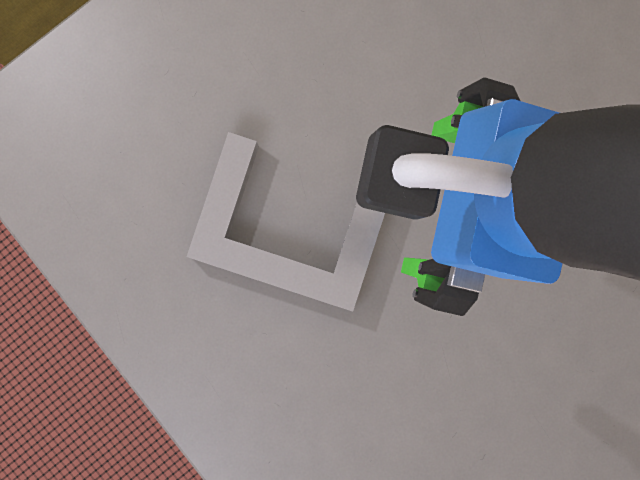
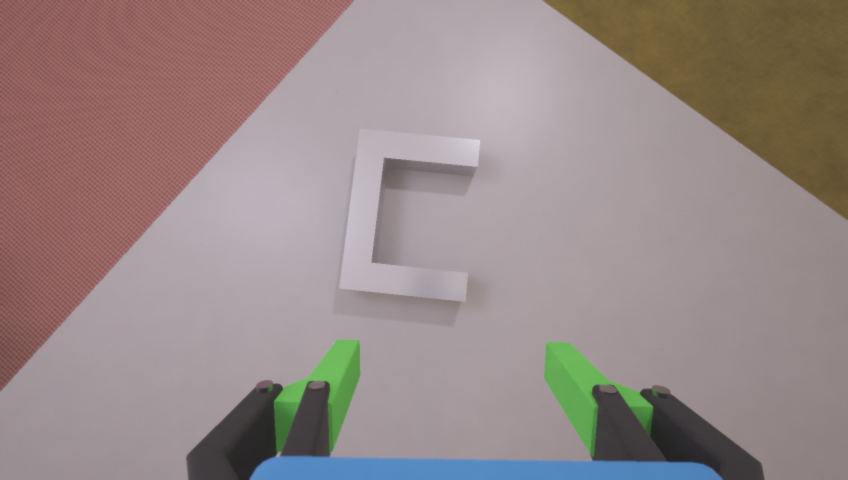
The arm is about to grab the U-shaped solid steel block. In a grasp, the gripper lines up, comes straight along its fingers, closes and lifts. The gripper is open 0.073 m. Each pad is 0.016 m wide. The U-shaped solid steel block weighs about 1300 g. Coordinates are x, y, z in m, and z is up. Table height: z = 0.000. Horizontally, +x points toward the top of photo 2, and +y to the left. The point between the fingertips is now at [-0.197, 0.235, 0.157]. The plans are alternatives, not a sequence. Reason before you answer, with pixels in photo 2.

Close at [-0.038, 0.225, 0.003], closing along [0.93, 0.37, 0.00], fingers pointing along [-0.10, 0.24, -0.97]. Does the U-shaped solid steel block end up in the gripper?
Open fingertips: [434, 94] and [465, 170]
Their height above the table: 0.003 m
Way in: a finger hits the U-shaped solid steel block at [478, 157].
Answer: No

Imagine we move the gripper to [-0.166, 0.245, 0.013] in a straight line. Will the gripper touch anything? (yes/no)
Path of the gripper's tip: [452, 359] to [427, 281]
Height above the table: 0.157 m to 0.013 m
After 0.133 m, a finger hits the U-shaped solid steel block at [380, 292].
Answer: yes
